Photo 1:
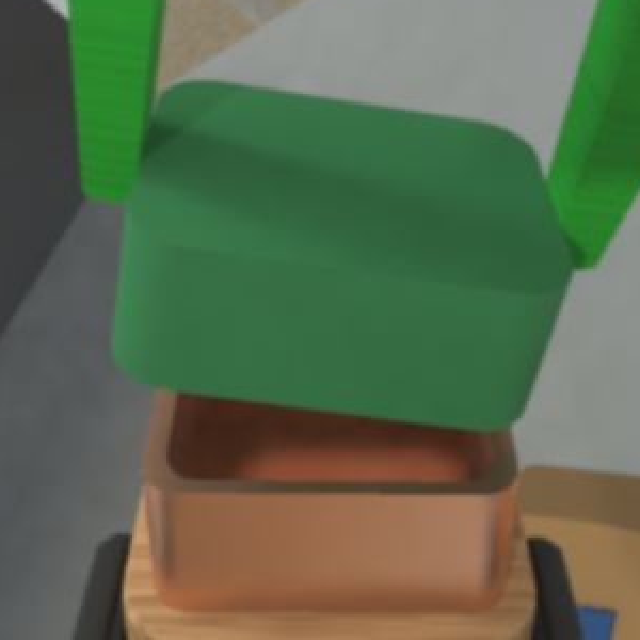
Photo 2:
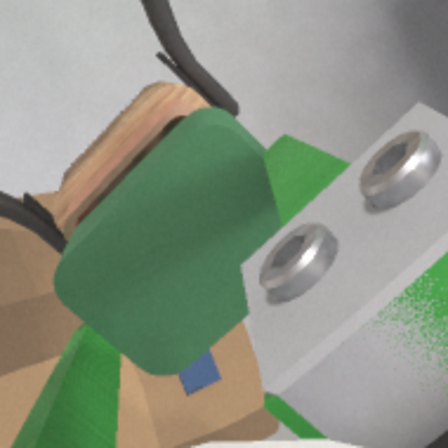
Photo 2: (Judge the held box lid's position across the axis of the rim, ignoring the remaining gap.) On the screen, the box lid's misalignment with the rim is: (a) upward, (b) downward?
(b) downward
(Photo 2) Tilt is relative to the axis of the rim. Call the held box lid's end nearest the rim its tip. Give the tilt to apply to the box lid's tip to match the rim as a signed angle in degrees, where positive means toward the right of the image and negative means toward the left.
-7°
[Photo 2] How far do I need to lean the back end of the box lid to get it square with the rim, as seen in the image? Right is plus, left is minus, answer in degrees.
7°
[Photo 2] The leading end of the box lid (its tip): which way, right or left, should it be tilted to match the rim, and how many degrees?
Left, 7°
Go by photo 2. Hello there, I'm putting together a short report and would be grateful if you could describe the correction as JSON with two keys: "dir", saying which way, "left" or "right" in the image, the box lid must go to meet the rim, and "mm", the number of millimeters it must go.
{"dir": "left", "mm": 4}
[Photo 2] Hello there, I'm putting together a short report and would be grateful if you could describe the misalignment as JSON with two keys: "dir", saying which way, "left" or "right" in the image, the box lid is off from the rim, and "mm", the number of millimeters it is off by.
{"dir": "right", "mm": 4}
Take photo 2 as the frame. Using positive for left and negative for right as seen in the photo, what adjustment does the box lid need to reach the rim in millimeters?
+4 mm
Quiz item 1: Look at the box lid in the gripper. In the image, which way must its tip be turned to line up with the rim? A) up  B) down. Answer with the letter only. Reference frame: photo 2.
B
